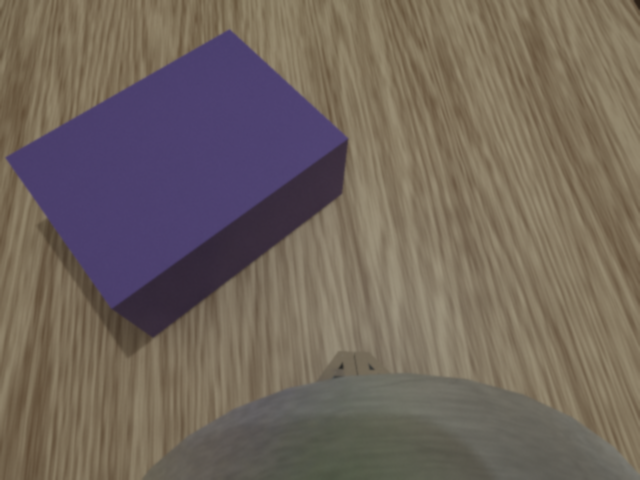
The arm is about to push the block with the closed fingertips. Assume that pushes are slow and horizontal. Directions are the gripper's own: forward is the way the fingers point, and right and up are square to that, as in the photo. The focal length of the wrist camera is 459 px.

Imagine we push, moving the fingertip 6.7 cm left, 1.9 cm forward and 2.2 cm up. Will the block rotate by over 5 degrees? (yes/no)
yes

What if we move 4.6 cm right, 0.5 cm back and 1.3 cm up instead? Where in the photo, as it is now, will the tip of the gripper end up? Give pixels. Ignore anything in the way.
[540, 333]

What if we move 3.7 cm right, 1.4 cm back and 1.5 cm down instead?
[502, 454]

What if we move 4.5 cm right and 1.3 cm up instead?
[528, 325]
